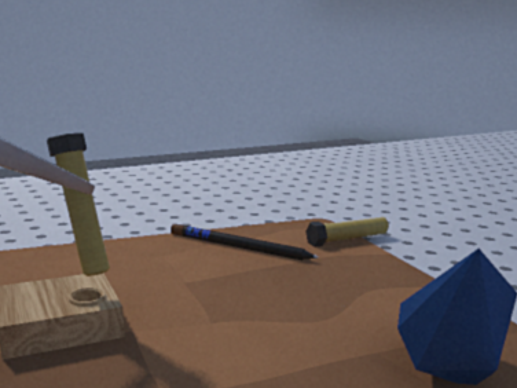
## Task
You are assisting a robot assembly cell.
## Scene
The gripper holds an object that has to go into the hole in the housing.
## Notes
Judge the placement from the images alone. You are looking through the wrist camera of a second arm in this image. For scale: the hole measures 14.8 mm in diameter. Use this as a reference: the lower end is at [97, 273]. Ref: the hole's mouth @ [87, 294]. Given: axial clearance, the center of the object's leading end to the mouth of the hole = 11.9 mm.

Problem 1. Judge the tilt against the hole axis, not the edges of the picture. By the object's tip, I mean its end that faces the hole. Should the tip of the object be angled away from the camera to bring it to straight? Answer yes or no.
yes
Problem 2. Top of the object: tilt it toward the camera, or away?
Toward
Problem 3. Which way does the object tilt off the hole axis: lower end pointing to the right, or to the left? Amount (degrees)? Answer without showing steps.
right, 7.9 deg
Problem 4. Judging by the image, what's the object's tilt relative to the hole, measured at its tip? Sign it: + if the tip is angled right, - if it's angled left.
7.9°
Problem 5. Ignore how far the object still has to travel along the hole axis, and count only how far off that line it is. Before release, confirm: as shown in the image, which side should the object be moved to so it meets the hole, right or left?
Left
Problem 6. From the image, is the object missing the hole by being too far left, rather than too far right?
No
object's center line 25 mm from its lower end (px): [85, 225]
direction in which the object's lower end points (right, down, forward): [0.18, 0.96, 0.23]
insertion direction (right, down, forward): [-0.02, 0.89, 0.45]
